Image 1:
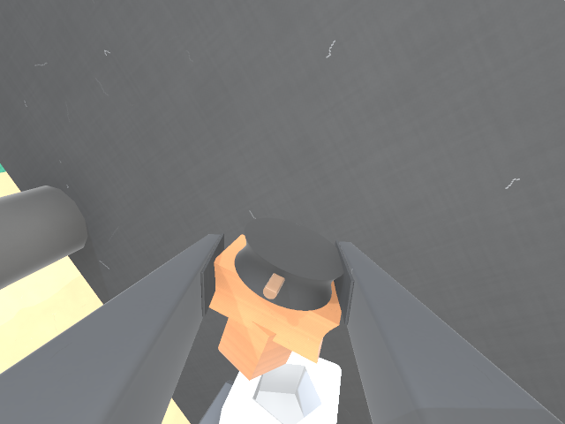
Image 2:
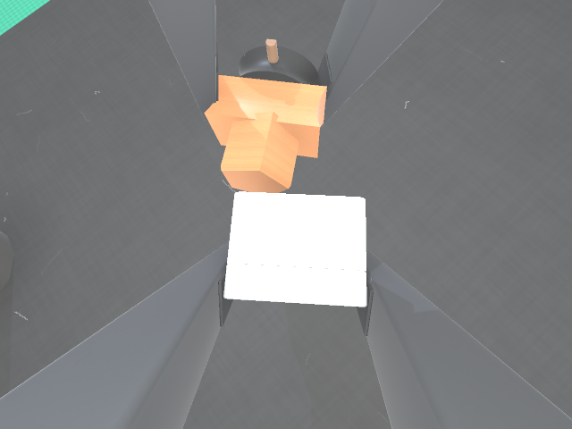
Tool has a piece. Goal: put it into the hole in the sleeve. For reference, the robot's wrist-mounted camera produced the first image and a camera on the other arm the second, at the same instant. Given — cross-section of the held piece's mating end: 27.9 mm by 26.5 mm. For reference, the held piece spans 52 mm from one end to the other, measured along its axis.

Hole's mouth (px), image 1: (287, 388)
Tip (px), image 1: (252, 348)
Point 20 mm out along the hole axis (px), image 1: (298, 354)
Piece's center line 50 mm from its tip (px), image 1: (293, 250)
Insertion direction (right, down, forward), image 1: [-0.20, 0.89, 0.41]
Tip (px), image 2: (254, 183)
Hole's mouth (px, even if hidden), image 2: (298, 211)
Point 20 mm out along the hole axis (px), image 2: (301, 163)
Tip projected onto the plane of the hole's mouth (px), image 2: (251, 211)
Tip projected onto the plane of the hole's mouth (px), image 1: (248, 367)
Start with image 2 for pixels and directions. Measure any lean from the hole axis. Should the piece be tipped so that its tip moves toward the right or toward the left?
Its tip should move toward the right.
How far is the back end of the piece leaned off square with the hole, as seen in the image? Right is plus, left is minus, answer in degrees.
7°
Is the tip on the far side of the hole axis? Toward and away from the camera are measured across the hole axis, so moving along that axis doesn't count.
Yes
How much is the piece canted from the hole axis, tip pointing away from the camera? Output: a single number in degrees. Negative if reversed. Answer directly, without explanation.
-1
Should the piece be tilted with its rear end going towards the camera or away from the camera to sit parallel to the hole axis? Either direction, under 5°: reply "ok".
ok
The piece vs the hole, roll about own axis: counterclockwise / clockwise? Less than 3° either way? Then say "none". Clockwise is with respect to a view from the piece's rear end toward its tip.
none
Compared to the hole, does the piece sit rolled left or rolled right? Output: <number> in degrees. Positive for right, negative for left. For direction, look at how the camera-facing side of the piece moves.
-2
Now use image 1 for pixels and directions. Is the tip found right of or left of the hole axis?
Left
